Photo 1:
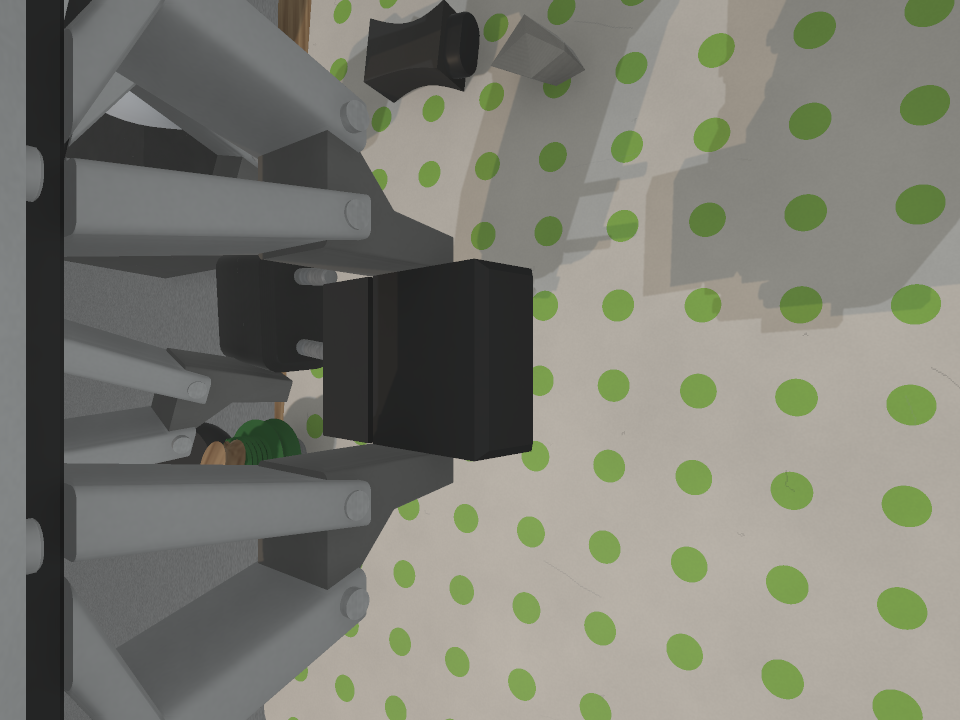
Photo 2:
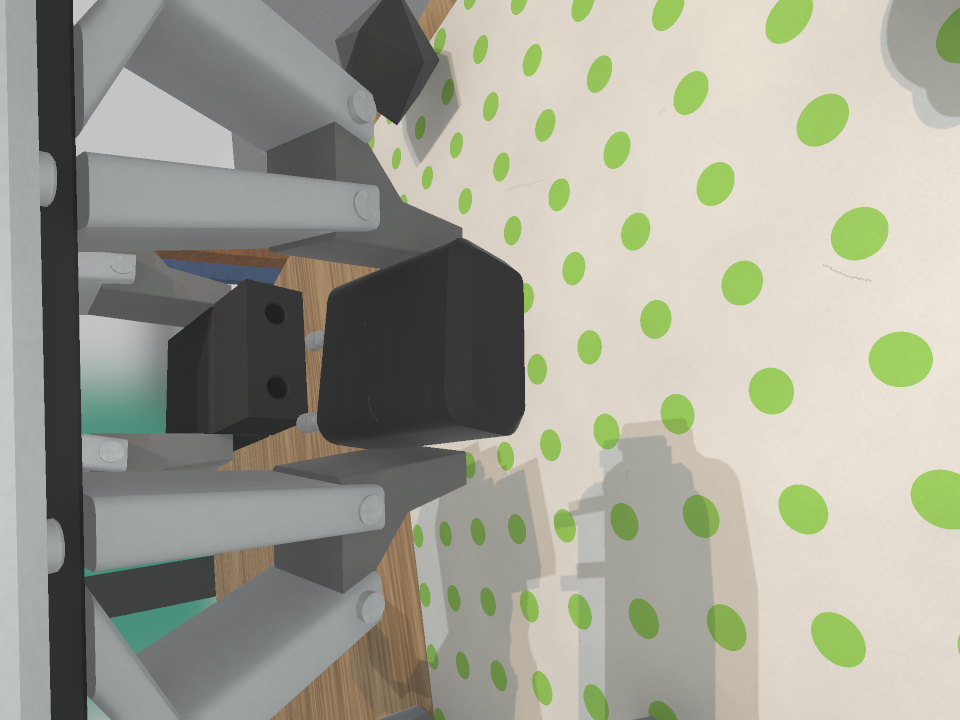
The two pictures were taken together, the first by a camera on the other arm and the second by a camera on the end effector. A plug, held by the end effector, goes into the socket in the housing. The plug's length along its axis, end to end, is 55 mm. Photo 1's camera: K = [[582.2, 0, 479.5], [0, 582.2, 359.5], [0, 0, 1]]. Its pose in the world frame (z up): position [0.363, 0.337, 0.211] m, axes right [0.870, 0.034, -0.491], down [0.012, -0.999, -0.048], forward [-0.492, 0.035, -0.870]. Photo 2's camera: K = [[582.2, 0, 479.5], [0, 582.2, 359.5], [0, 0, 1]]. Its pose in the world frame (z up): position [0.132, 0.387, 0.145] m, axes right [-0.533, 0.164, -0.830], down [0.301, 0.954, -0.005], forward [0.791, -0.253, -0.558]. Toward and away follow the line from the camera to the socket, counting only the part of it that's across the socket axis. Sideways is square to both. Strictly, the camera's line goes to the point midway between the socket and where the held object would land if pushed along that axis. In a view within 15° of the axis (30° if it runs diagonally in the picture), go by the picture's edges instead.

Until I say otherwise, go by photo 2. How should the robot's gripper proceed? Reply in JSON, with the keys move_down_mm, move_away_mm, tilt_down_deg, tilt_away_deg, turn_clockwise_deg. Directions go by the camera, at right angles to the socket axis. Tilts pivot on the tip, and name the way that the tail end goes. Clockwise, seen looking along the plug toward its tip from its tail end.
{"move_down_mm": -10.1, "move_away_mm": 5.0, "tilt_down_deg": -7, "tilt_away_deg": 1, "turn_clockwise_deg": -5}
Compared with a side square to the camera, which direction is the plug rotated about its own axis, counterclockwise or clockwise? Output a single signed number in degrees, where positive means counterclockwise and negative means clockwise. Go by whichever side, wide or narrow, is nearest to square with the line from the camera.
-23.8
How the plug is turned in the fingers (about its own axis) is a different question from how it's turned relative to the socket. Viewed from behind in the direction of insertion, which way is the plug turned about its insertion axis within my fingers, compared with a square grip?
Clockwise
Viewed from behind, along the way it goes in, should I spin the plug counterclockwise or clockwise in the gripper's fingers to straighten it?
counterclockwise
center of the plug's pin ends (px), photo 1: (331, 315)
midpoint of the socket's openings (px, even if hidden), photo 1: (351, 360)
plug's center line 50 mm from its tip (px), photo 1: (253, 306)
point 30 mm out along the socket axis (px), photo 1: (289, 360)
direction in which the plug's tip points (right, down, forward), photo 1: [0.67, 0.11, -0.73]
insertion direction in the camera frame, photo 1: [0.72, 0.00, -0.70]
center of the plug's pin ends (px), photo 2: (307, 382)
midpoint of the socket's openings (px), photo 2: (277, 349)
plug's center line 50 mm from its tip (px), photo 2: (477, 339)
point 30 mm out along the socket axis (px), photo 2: (349, 306)
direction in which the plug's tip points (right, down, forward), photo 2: [-0.77, 0.18, 0.61]
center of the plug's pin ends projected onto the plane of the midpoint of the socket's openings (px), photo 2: (283, 394)
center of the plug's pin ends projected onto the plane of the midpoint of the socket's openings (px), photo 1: (355, 312)
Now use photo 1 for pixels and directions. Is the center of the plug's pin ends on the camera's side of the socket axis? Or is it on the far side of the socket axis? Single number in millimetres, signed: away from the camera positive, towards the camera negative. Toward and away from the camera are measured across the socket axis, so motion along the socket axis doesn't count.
+2.0
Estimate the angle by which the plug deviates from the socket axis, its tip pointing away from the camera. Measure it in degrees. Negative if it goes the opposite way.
-3.7
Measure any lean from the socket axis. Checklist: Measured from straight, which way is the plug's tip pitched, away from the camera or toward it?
The tip is pitched 3.7° toward the camera.
